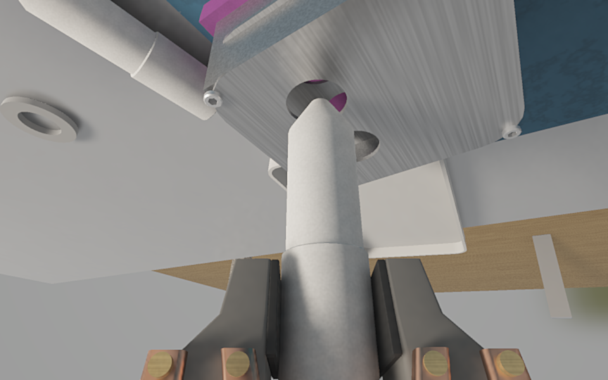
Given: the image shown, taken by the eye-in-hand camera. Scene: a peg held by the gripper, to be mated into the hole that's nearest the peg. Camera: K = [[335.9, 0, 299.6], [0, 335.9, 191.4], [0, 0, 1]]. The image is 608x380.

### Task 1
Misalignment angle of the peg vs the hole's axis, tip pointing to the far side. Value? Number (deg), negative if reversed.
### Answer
-3

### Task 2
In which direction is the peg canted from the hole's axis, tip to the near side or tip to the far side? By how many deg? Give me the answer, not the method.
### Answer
near side, 3°

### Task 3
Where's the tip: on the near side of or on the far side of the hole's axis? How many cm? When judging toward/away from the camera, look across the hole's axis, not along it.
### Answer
near side, 0.24 cm

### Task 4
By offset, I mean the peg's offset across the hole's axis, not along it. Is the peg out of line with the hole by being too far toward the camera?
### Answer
Yes

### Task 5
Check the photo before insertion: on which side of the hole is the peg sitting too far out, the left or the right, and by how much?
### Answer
The right, 1.2 mm

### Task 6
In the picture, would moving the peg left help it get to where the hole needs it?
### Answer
Yes
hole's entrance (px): [316, 103]
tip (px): [320, 105]
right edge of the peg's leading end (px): [330, 104]
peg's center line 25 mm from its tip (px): [321, 165]
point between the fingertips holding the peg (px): [325, 278]
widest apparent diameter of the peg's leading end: 20 px
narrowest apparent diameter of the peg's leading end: 14 px
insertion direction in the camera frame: [0.00, -0.86, 0.50]
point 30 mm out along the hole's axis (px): [319, 171]
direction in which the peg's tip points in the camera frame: [0.00, -0.89, 0.45]
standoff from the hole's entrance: 0.34 cm
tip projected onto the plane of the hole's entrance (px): [319, 98]
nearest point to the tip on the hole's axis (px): [316, 110]
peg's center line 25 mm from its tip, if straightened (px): [322, 162]
